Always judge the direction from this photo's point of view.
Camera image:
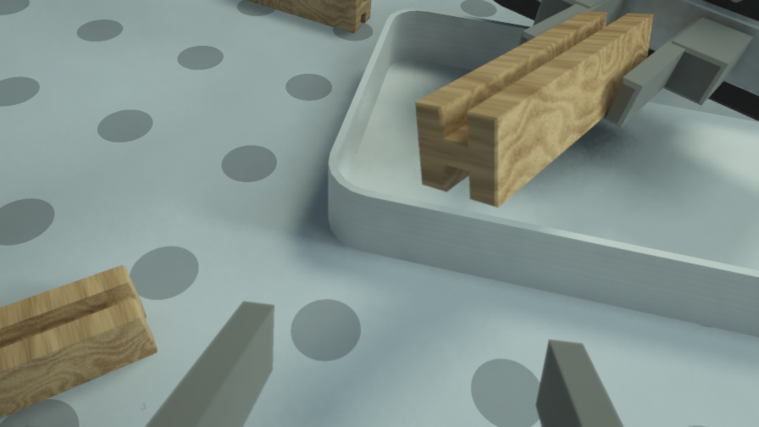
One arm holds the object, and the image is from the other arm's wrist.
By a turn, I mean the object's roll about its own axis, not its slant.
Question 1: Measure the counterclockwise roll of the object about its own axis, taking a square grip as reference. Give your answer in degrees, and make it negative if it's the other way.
+19
